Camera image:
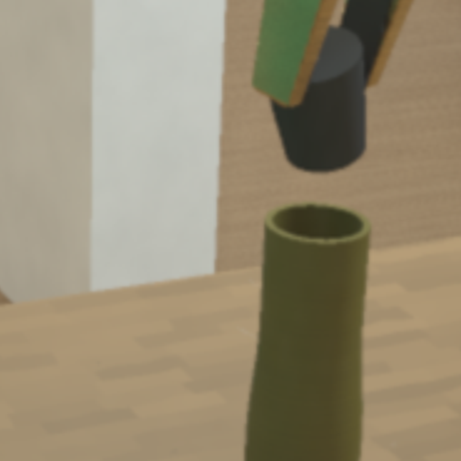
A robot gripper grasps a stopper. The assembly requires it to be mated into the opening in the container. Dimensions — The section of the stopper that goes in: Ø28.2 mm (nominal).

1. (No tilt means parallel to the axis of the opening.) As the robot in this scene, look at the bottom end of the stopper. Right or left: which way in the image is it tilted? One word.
right
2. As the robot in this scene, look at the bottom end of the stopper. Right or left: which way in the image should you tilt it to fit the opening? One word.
left
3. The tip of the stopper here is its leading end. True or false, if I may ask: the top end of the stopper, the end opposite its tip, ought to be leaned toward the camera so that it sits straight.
False
